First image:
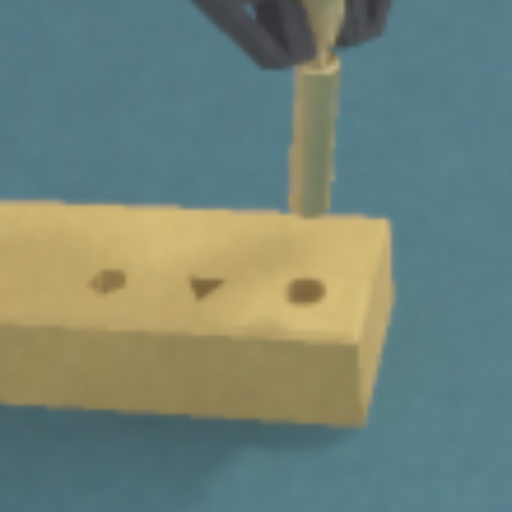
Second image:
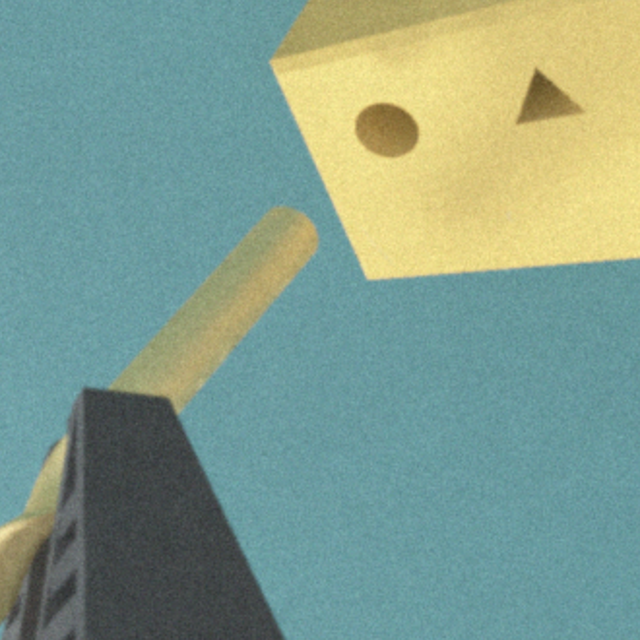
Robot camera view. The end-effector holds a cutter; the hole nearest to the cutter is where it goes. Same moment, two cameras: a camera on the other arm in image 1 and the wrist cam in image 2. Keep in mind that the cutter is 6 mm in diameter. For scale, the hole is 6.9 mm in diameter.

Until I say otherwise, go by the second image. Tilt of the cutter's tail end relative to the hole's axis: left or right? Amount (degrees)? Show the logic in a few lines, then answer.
Leading end at (293, 229)
30 mm back along its center line: (112, 436)
If it were straight, that would be at (165, 468)
The difference has a component of 61.5 px left
At about 12.12 px/mm, that's 61.5 / 12.12 = 5.1 mm
Its tail end leans asin(5.1 / 30) = 10° that way, so its leading end points right
So: Left, 10 degrees
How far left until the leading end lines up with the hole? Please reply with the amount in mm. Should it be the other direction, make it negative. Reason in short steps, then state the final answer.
Leading end at (293, 229), hole at (386, 130)
Gap along the axis ≈ 18.5 mm
Pushed straight in, it lands at (355, 113)
Its miss has a component of 35.1 px left
Scale that way ≈ 9.59 px/mm
Offset = 35.1 / 9.59 = 3.7 mm
So: -3.7
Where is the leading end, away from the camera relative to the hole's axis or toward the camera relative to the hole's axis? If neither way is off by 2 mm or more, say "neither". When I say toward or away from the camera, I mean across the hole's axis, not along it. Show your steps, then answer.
The second image: leading end at (293, 229), hole at (386, 130)
The first image: leading end at (309, 208), hole at (304, 291)
Let g be the gap along the axis, d the offset away from the second image's camera, and s the offset to the right in the second image
s ≈ -3.7 mm
In the second image it looks 11.5 mm out along the axis: 0.64 g + 0.77 d + 0.02 s = 11.5
In the first image it looks 1.8 mm across the axis (right is positive): 0.83 d - 0.55 s = 1.8
Solving: g = 18.4 mm, d = -0.3 mm
So: neither
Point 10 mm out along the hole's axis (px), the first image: (300, 241)
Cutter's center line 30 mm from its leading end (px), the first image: (319, 51)
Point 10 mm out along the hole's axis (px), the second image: (355, 191)
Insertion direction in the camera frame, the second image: [0.44, -0.75, 0.49]
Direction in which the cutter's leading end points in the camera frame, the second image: [0.59, -0.66, 0.47]
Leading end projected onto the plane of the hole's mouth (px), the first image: (317, 303)
